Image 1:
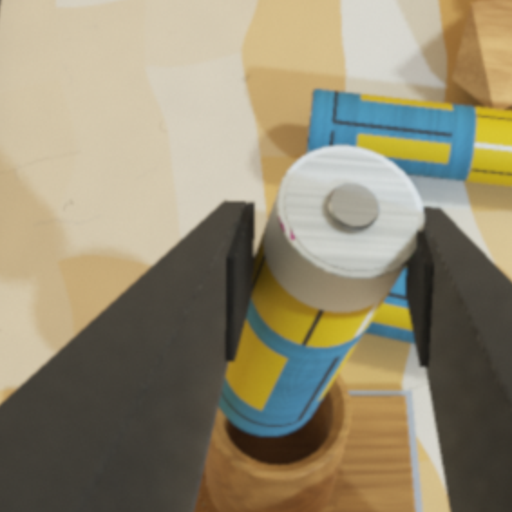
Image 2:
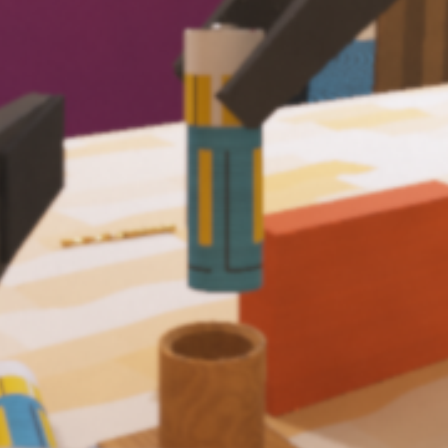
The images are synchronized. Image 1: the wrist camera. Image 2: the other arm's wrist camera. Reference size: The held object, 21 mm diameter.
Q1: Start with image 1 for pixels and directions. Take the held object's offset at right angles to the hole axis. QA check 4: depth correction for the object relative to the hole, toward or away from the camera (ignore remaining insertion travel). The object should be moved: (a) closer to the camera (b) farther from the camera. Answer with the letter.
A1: b
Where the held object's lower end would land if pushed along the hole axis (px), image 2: [224, 342]
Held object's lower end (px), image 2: [224, 286]

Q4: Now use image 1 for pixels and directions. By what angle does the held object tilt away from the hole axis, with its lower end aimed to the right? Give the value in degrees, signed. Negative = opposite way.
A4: -8
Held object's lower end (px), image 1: [266, 384]
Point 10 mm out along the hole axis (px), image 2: [212, 306]
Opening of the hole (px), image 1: [278, 407]
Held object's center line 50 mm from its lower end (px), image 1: [321, 271]
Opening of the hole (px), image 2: [212, 340]

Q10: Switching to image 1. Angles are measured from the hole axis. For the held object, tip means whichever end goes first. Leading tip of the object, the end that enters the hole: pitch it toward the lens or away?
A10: Toward the lens

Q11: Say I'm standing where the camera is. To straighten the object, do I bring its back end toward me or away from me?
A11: Away
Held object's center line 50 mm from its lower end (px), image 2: [224, 104]

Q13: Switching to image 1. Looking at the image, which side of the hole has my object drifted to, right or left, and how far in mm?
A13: Left, 2.9 mm

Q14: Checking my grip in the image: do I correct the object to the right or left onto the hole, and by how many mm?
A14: Right, 2.9 mm
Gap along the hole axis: 16.6 mm
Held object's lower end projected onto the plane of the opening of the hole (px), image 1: [263, 417]
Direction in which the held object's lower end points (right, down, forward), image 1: [-0.23, 0.45, 0.86]
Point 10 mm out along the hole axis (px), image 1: [281, 388]
